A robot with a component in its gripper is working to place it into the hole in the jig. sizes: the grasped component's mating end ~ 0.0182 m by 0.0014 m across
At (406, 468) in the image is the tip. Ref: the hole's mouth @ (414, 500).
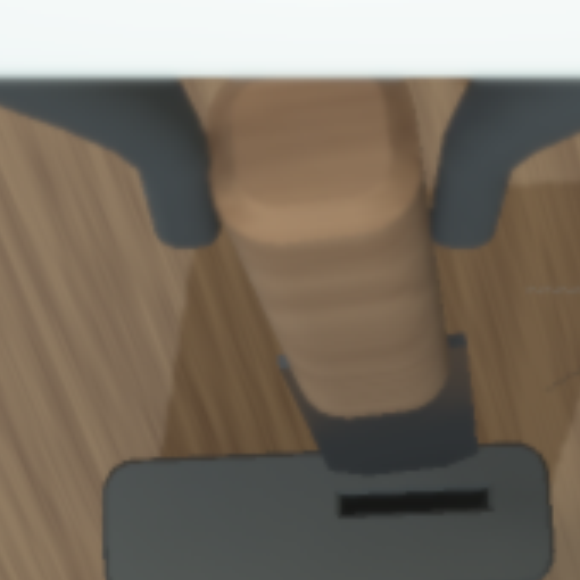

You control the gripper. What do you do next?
Swing the component's tail end 5° right, pivoting on its tip. Twist it 3° clockwise, as seen from its tail end. Move the component 1.7 mm right and 1.4 mm toward the bottom of the picture. Then slide it straight in.
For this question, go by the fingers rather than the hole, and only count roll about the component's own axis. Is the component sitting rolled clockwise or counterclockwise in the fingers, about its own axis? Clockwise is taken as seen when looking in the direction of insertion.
Counterclockwise
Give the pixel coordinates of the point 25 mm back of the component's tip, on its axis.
(395, 429)
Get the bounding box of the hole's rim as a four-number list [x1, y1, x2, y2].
[340, 487, 489, 514]
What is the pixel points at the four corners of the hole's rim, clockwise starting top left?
(340, 494), (487, 487), (489, 507), (341, 514)
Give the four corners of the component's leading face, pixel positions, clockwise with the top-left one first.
(367, 470), (445, 461), (445, 466), (368, 475)
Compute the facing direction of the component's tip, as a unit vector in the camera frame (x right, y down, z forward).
[0.10, 0.28, 0.96]
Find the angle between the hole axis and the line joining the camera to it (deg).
10
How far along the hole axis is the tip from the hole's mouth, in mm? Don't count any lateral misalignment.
Can't tell exactly when looking along the axis: about 0 to 21 mm. A side view would help.
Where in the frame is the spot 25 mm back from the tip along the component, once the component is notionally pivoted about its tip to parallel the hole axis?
(414, 429)
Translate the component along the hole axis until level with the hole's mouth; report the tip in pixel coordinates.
(402, 490)
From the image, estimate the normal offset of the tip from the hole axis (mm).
2.2
